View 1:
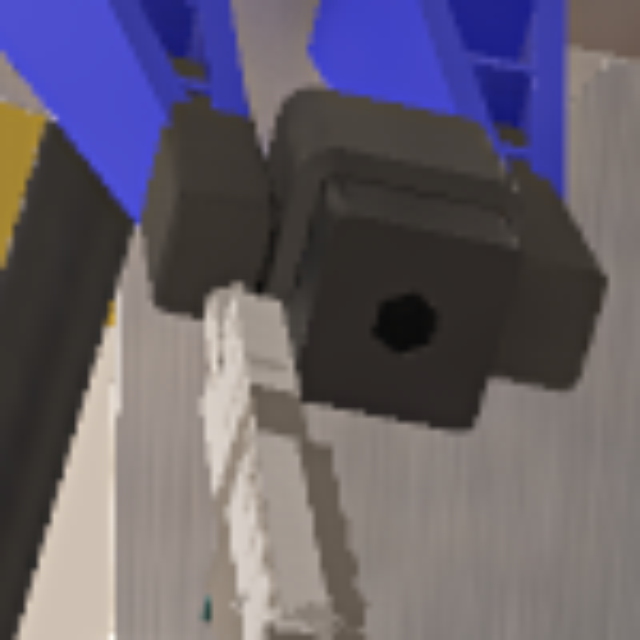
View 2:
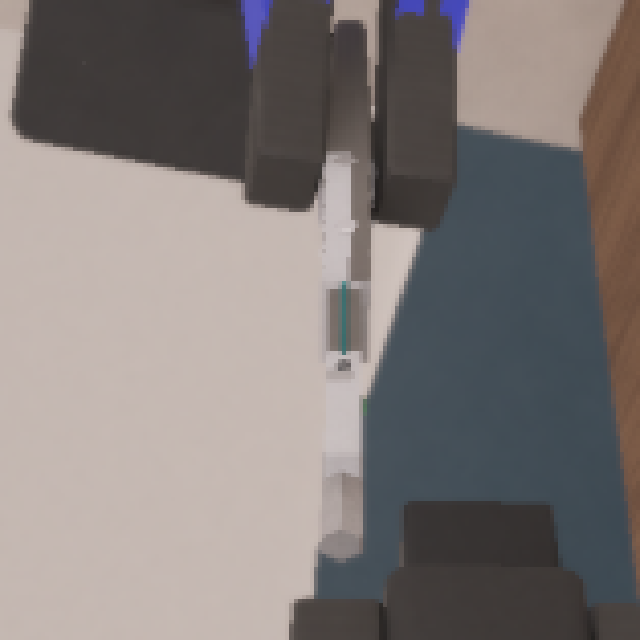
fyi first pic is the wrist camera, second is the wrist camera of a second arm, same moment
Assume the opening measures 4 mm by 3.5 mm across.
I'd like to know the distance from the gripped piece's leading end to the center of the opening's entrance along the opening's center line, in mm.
0.3
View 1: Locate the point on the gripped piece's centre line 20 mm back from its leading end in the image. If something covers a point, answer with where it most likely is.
(258, 457)
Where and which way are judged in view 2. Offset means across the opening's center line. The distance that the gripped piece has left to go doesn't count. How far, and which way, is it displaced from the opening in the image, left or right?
10.2 mm left
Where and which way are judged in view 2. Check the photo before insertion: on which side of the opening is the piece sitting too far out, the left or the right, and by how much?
The left, 10.2 mm
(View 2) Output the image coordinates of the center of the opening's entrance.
(473, 560)
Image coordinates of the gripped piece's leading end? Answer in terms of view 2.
(341, 545)
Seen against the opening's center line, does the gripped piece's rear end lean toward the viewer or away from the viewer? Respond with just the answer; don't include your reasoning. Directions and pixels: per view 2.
Toward
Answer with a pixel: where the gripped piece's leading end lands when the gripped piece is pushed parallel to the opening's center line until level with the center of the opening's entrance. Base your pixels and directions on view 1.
(233, 308)
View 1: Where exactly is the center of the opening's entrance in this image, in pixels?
(406, 325)
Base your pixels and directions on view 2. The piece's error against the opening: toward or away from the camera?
Toward
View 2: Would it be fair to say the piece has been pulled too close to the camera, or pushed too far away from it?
pulled
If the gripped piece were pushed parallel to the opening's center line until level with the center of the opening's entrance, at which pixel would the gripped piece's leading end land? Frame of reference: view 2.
(341, 547)
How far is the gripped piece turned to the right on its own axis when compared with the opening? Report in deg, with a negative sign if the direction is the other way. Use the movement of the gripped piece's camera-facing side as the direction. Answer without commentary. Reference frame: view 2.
-1
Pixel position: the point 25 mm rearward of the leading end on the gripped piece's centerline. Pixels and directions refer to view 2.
(344, 337)
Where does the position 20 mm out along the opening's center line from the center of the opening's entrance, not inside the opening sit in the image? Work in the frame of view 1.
(452, 451)
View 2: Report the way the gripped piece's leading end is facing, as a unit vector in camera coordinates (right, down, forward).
[-0.03, 0.69, -0.73]
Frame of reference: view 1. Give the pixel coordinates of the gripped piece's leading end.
(234, 309)
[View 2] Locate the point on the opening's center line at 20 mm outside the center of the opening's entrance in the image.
(461, 401)
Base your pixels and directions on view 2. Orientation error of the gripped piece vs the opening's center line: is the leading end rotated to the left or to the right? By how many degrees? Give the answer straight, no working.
1 degree left
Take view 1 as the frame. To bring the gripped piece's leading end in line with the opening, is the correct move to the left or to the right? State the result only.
Right
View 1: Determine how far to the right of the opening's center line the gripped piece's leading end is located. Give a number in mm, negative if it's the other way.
-9.5
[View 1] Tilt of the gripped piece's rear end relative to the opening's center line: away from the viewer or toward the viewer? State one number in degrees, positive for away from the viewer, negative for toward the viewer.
3
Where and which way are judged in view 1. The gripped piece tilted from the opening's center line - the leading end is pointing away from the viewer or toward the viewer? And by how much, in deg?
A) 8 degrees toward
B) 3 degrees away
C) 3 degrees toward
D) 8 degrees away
C
